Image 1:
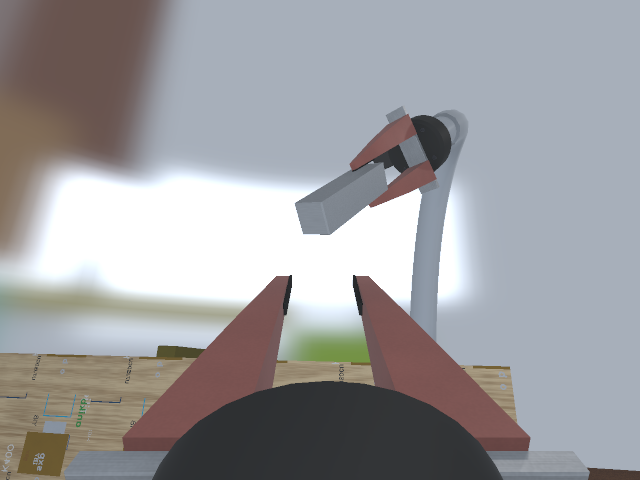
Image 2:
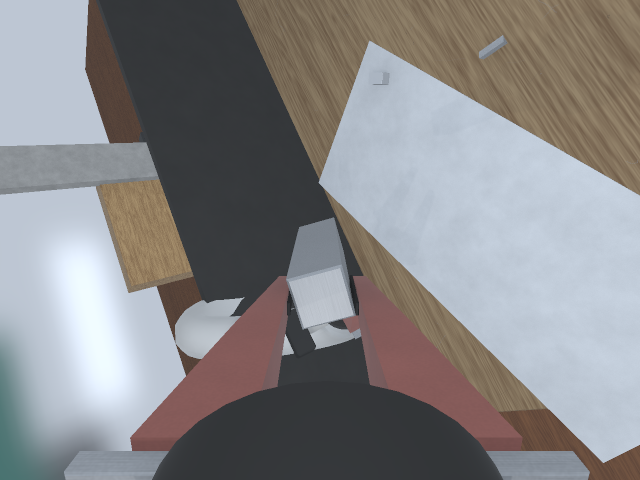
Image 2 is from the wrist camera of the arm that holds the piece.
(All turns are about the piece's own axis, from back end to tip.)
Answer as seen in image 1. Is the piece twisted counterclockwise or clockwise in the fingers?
clockwise
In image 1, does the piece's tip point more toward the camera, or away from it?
toward
